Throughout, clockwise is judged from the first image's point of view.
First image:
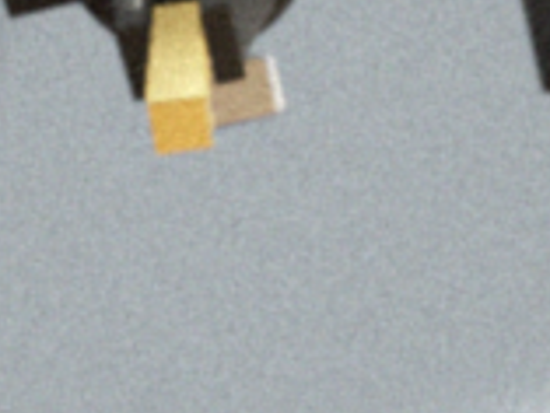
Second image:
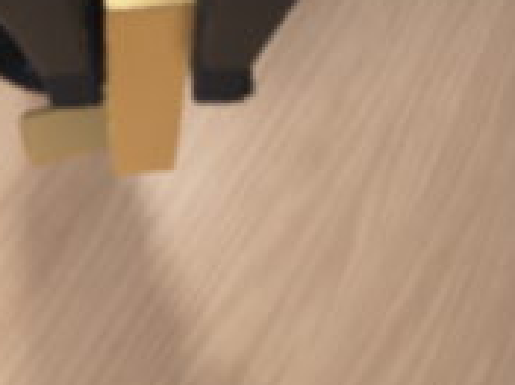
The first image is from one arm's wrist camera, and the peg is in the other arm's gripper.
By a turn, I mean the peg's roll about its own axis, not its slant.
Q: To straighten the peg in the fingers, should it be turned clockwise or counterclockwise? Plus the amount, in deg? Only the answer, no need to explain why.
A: 5.0 deg counterclockwise
